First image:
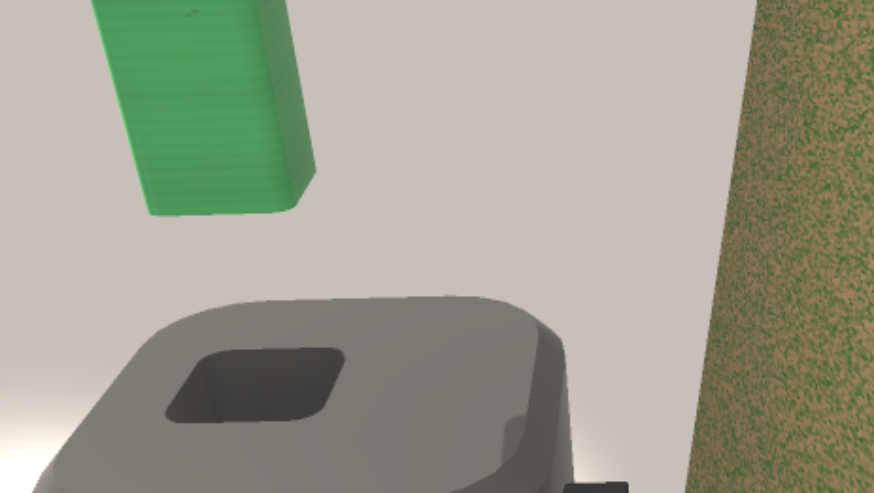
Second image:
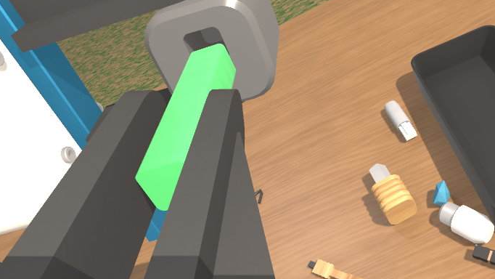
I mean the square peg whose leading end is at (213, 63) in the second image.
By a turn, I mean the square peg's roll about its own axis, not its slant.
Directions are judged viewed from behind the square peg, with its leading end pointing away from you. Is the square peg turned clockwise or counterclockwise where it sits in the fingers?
counterclockwise
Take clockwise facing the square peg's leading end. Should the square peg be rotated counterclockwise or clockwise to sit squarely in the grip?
counterclockwise
